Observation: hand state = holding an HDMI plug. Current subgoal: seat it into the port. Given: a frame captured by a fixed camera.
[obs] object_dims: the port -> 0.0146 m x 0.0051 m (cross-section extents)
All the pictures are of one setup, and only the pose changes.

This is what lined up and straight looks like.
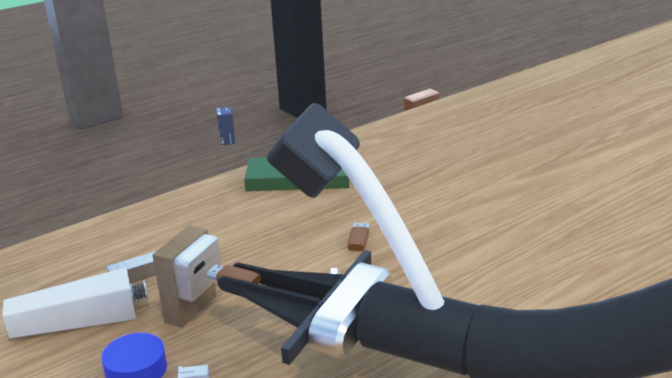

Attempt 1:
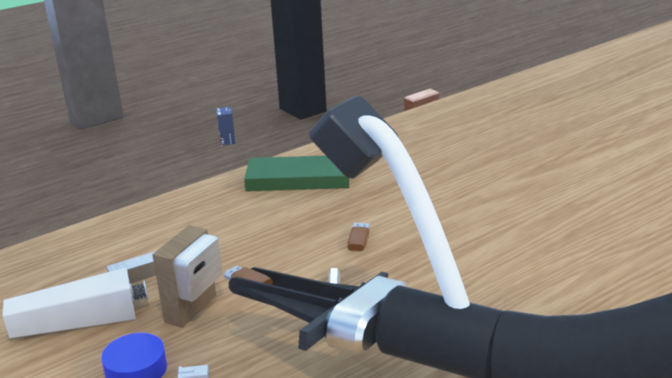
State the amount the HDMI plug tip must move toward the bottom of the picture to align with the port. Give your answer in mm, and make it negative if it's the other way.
3
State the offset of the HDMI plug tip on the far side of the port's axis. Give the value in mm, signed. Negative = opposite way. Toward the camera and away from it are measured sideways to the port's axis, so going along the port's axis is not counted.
-3
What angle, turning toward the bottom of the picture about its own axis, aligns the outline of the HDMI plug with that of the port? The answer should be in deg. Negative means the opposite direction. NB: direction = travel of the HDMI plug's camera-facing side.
3
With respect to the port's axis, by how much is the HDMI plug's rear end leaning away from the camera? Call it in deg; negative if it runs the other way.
-18
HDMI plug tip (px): (231, 271)
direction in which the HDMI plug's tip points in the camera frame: [-0.70, -0.20, 0.69]
